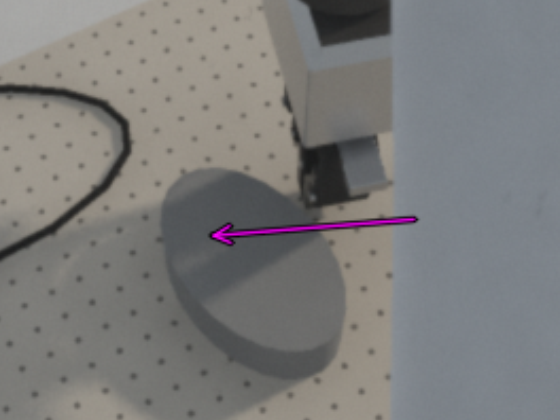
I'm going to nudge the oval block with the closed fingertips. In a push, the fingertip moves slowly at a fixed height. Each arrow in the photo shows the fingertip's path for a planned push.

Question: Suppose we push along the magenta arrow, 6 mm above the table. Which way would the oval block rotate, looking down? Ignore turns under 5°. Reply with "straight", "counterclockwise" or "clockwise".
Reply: counterclockwise
